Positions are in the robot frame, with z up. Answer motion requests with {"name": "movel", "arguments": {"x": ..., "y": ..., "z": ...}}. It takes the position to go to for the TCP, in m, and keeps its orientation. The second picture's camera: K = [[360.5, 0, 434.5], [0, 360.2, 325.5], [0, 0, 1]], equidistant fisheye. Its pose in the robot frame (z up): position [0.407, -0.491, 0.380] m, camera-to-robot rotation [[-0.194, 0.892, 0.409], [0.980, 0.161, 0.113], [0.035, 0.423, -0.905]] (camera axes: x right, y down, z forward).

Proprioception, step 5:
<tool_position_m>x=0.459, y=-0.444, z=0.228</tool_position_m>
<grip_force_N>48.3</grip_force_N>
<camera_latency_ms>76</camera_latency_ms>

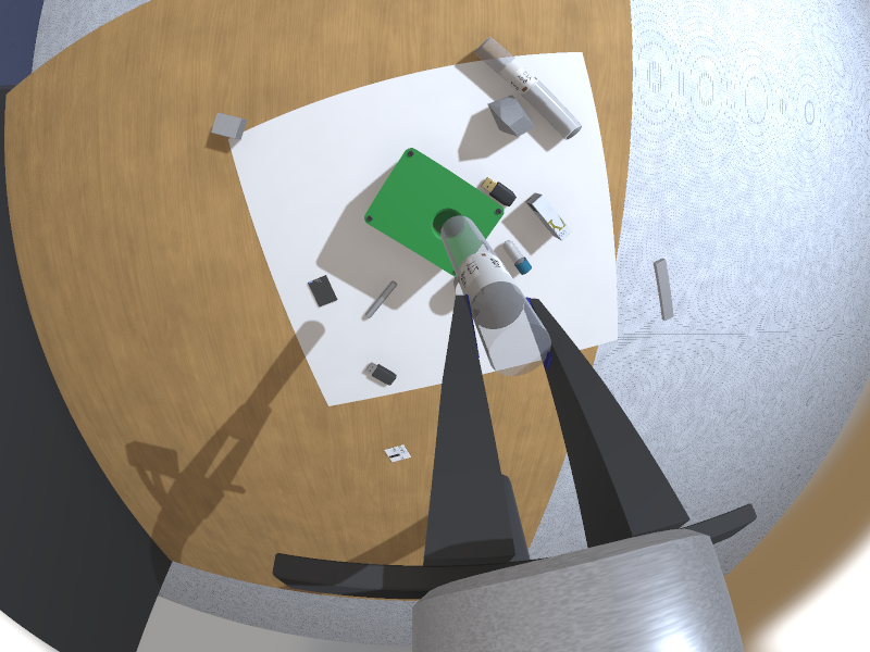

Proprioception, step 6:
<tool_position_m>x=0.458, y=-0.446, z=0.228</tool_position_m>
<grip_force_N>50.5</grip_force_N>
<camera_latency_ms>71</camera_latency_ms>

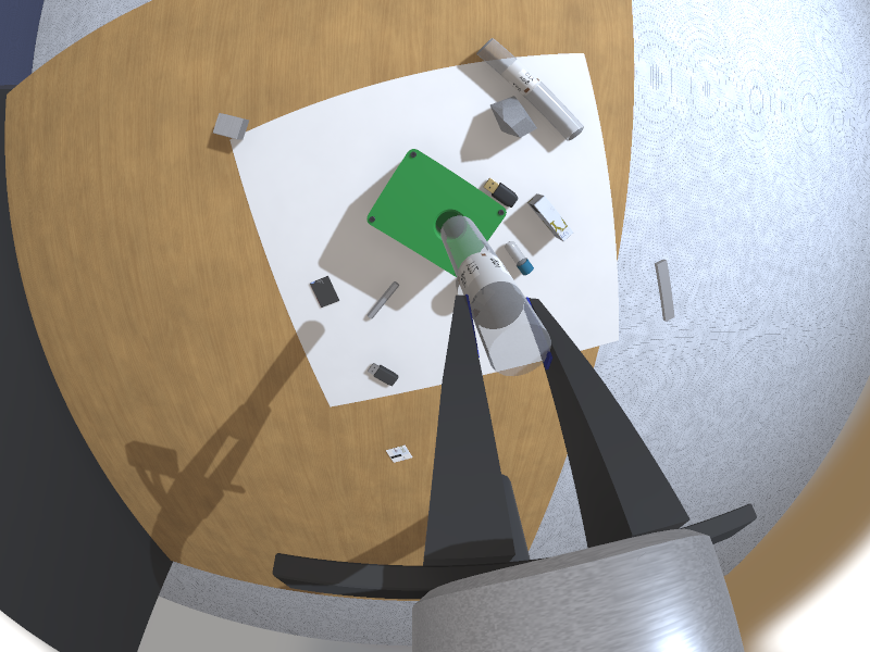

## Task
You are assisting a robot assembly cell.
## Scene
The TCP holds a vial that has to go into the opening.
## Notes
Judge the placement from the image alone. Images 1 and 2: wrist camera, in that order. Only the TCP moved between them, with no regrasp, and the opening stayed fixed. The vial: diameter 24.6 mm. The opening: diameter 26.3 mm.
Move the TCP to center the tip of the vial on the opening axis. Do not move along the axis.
{"name": "movel", "arguments": {"x": 0.466, "y": -0.444, "z": 0.228}}

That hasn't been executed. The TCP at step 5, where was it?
x=0.459, y=-0.444, z=0.228

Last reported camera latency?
71 ms
